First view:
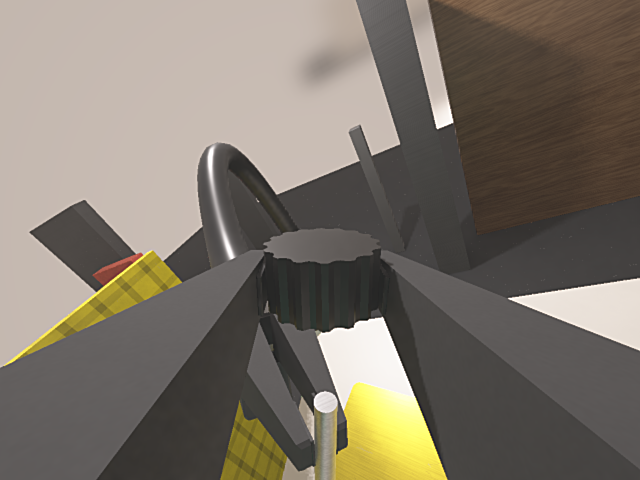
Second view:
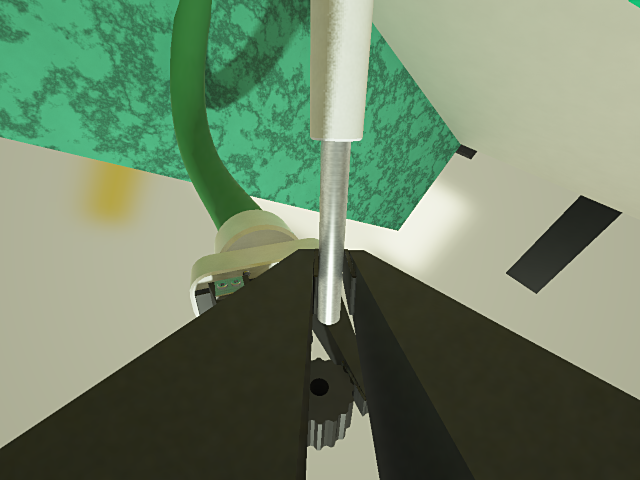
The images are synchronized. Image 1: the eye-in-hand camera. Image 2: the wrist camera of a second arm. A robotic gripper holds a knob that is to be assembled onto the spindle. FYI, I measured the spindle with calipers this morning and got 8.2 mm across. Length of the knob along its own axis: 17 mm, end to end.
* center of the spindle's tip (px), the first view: (325, 401)
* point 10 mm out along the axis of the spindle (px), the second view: (327, 337)
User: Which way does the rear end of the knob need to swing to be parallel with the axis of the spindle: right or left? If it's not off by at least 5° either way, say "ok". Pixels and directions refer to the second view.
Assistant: ok
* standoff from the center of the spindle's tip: 41.9 mm
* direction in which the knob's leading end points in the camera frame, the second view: [0.04, -0.92, -0.40]
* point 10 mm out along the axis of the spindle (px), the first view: (325, 378)
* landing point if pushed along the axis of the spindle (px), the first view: (322, 411)
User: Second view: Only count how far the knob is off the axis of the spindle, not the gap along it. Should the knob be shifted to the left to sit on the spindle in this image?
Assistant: No
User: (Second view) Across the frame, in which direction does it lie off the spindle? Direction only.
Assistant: left
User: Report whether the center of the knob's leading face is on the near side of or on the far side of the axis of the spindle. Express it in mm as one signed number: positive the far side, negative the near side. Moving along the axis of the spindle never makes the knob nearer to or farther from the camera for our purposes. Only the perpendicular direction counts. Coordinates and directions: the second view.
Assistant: 2.6
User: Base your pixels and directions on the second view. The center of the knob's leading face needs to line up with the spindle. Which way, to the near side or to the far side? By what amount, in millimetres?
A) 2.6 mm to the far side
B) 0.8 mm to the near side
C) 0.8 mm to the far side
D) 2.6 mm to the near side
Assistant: D
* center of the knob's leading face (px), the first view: (322, 298)
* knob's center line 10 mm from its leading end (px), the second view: (318, 401)
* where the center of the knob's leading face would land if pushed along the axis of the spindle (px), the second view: (321, 311)
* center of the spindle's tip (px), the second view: (328, 316)
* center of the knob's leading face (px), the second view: (319, 386)
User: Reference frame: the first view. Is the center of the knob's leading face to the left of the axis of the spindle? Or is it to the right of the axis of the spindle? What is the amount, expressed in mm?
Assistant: 1.1 mm left
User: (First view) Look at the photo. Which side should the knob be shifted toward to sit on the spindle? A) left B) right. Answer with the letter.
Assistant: B
